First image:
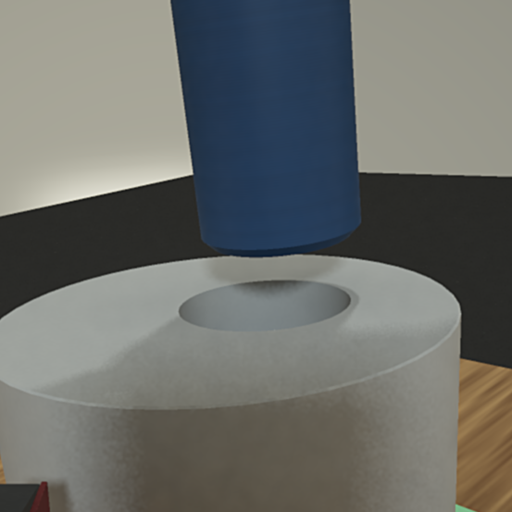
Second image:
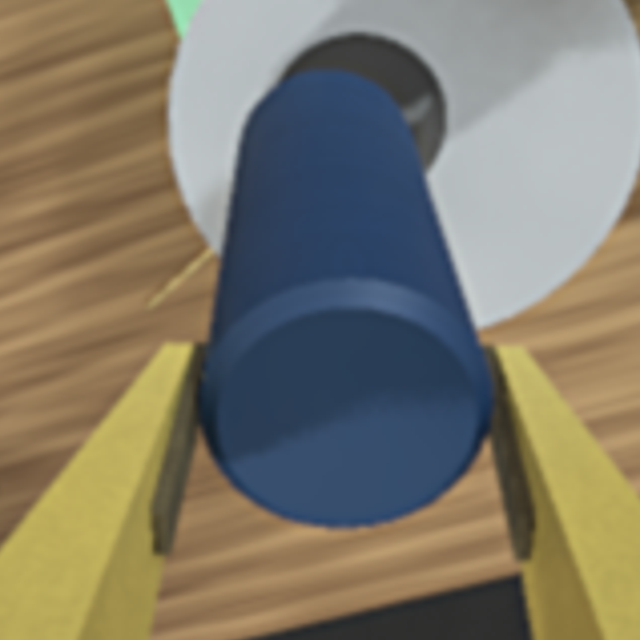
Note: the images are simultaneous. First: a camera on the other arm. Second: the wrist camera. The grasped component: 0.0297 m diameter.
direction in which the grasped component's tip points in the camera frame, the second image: [-0.03, -0.42, 0.91]
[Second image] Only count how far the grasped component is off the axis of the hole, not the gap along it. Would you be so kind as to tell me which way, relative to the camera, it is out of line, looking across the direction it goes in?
Away from the camera
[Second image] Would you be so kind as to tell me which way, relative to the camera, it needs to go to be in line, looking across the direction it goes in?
Toward the camera
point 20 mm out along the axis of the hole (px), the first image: (256, 196)
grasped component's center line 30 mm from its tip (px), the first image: (265, 68)
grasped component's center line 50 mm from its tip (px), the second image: (336, 281)
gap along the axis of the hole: 11.2 mm
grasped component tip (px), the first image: (281, 237)
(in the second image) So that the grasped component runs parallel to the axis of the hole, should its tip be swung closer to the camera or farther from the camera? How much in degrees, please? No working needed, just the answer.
closer, 1 degree
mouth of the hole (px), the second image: (357, 122)
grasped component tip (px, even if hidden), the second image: (325, 152)
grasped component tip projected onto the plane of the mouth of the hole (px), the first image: (284, 295)
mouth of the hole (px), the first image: (263, 303)
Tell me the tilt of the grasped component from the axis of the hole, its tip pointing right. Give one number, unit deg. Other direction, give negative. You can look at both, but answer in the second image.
-3
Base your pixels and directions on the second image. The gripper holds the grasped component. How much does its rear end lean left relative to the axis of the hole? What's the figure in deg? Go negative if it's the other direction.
-3
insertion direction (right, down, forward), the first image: [0.09, 0.93, 0.35]
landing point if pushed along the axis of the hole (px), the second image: (326, 131)
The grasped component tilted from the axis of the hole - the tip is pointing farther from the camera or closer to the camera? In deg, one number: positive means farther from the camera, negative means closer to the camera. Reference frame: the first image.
2
